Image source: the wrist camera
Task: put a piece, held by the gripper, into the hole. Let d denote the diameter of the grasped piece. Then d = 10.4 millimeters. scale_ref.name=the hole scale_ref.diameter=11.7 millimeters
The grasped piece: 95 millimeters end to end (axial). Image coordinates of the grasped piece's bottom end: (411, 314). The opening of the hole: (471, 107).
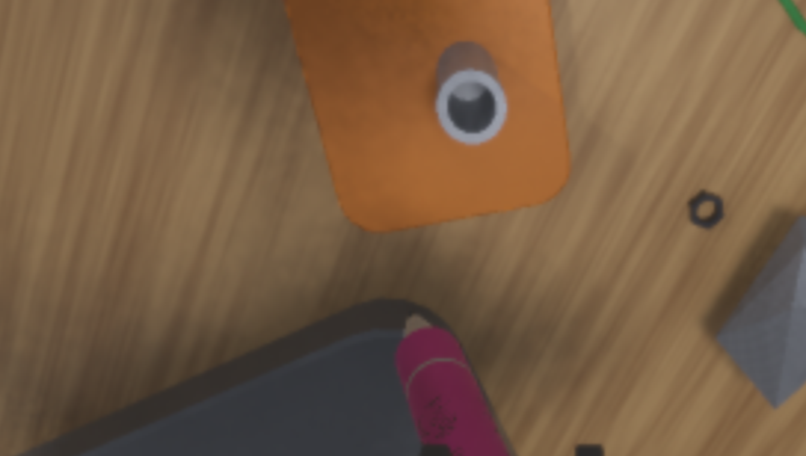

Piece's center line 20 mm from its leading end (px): (430, 363)
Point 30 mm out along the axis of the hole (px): (476, 138)

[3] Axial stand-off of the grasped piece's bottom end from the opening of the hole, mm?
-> Hard to tell when looking along the axis: probably 83 to 110 mm. A look from the side would help.
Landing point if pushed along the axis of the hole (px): (416, 171)
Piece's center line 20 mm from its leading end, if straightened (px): (409, 364)

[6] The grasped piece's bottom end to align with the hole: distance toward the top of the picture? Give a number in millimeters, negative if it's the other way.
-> 14.3

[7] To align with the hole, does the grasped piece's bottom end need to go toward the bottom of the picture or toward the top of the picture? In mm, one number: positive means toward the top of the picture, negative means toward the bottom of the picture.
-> 14.3
